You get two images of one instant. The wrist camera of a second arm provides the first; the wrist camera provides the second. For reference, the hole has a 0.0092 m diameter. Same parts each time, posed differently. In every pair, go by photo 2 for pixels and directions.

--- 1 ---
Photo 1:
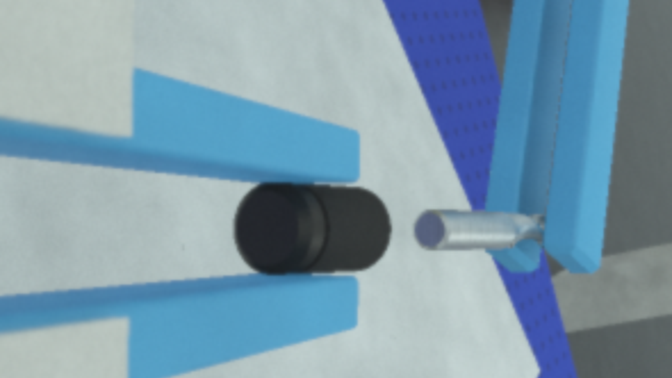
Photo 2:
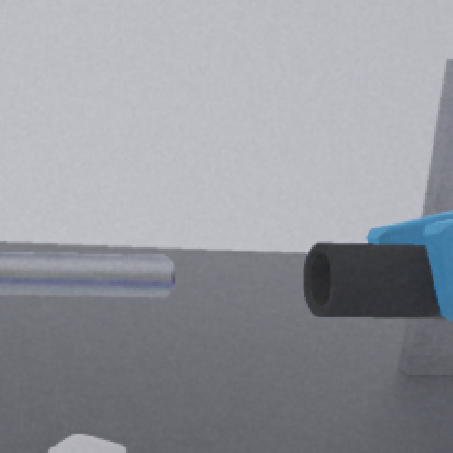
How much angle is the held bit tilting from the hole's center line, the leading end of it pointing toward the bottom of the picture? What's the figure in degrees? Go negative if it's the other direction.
0

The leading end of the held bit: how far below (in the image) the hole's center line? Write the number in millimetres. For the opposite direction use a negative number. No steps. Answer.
0.0

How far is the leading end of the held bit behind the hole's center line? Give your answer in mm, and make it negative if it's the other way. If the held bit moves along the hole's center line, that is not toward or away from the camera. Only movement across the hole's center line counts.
0.0

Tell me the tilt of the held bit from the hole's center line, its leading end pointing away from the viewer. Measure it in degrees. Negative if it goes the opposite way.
0

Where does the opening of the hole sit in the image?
(318,279)

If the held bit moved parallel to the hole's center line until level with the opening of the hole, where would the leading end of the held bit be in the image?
(318,279)

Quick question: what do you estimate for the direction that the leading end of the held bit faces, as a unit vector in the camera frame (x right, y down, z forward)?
[0.99, 0.02, 0.10]

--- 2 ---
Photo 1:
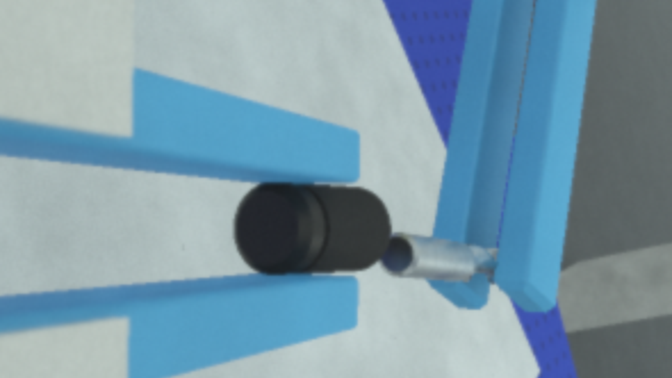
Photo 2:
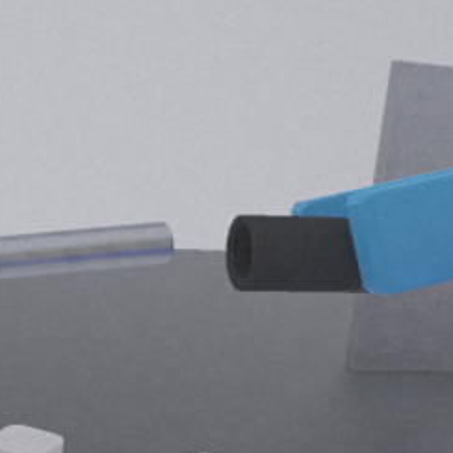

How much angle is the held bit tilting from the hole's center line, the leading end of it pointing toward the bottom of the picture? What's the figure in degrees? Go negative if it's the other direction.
-6

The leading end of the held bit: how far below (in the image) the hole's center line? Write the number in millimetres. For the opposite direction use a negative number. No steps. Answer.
-1.5

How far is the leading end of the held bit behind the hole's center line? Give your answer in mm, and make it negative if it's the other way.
4.0

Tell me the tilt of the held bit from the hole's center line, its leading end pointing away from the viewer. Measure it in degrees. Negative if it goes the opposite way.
-3

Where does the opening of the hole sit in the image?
(240,252)

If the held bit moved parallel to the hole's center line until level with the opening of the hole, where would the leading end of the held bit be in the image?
(231,243)

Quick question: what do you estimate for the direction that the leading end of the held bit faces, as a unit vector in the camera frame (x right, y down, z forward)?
[0.99, -0.09, 0.09]
